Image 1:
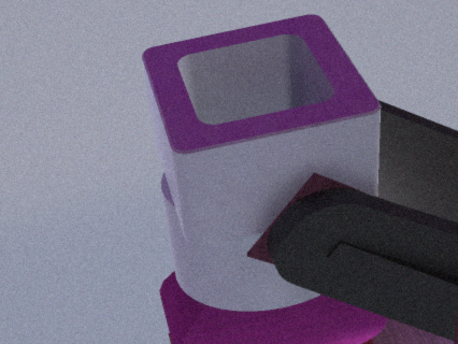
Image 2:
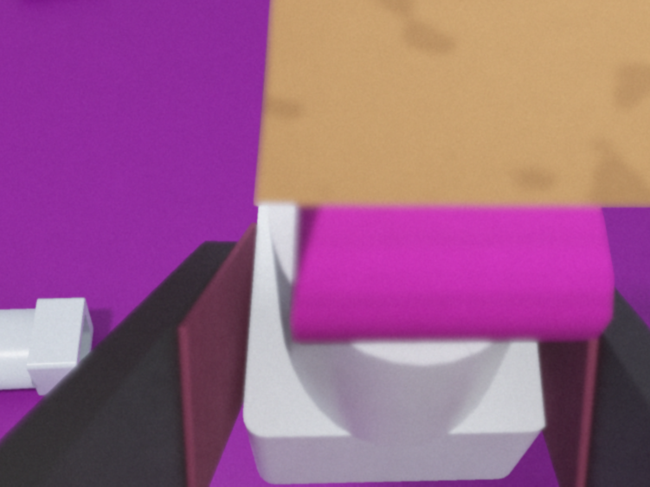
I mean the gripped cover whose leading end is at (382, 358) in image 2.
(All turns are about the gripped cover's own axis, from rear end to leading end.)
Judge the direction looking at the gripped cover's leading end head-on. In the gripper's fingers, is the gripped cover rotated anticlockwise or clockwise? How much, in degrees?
4.2° clockwise

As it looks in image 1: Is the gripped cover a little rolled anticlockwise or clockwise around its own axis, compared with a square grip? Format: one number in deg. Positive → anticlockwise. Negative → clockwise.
-4.2

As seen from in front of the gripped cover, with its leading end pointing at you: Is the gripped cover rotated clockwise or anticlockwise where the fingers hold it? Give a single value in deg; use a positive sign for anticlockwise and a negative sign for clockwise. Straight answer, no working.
-4.2
